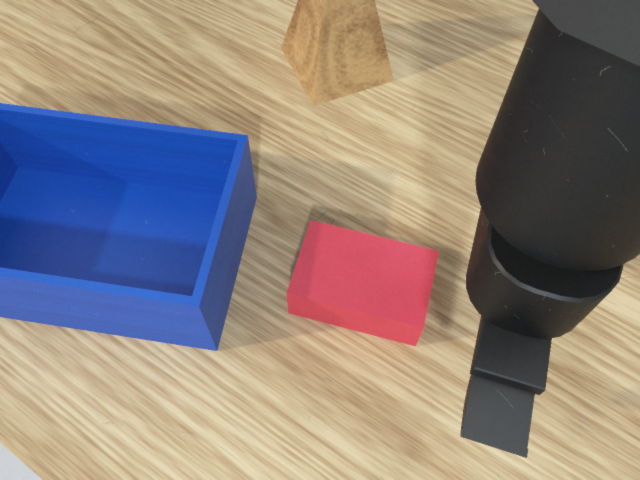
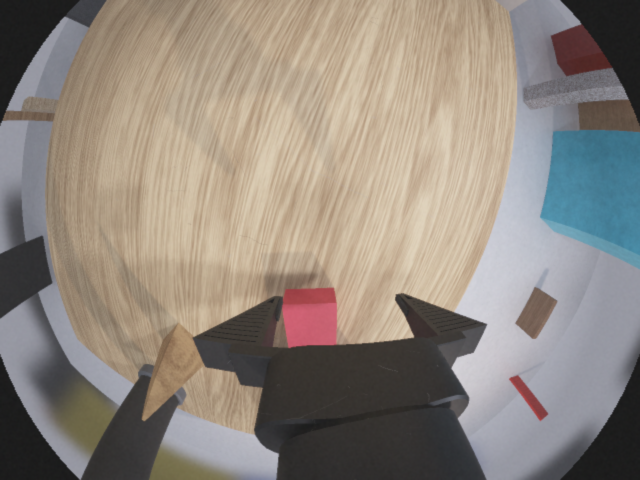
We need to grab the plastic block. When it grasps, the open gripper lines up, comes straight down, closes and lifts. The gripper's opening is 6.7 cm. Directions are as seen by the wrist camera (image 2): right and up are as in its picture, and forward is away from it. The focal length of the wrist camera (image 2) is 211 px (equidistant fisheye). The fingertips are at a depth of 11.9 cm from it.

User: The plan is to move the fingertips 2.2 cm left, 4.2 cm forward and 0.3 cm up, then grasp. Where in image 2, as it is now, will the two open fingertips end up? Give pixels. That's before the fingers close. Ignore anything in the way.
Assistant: (265, 280) and (350, 280)

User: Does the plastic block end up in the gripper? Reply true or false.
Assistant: false
